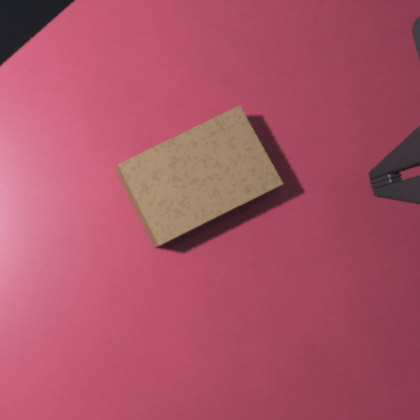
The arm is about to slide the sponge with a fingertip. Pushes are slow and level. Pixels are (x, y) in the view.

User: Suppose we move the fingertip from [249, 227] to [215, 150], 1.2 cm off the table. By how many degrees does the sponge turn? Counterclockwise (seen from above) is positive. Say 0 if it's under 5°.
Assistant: 42
